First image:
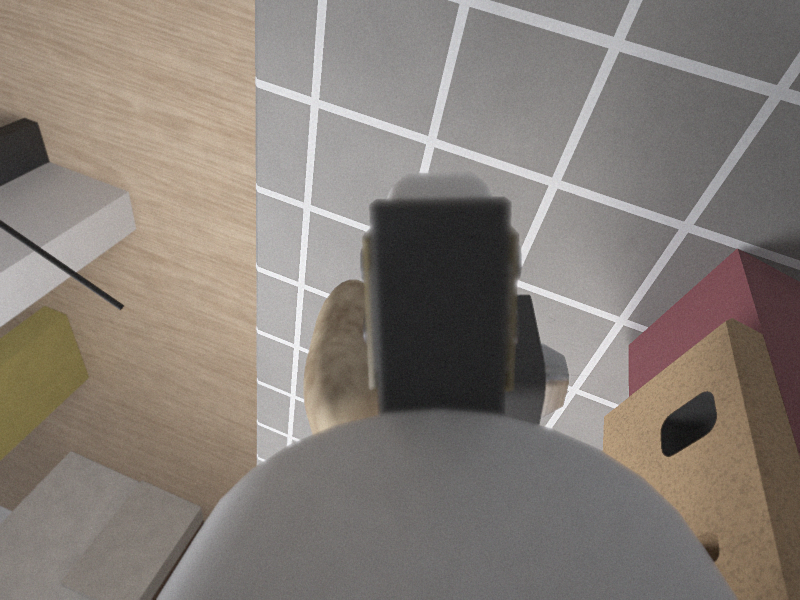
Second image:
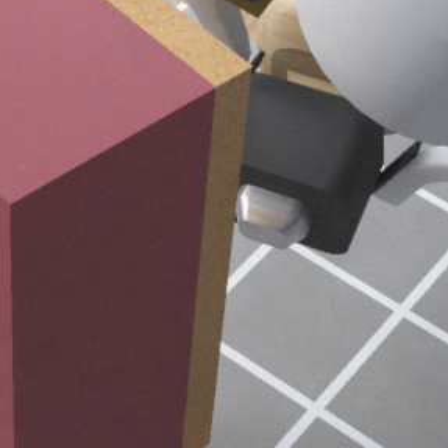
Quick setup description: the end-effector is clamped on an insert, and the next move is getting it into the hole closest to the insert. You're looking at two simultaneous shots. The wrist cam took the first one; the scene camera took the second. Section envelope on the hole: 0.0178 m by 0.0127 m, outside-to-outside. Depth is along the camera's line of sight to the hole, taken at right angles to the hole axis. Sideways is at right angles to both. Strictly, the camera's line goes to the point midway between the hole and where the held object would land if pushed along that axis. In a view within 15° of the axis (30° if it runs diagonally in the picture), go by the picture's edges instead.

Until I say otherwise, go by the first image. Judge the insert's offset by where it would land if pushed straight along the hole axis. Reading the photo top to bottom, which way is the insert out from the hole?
Toward the bottom
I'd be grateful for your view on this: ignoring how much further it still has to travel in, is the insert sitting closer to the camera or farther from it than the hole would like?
closer
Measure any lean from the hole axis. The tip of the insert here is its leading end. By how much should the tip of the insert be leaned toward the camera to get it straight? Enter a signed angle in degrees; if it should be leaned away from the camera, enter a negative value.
-4.3°
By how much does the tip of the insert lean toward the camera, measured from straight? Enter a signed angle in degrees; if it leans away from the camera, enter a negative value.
4.3°
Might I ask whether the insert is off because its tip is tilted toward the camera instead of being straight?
Yes
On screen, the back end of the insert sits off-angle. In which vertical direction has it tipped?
Down
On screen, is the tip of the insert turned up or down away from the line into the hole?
up
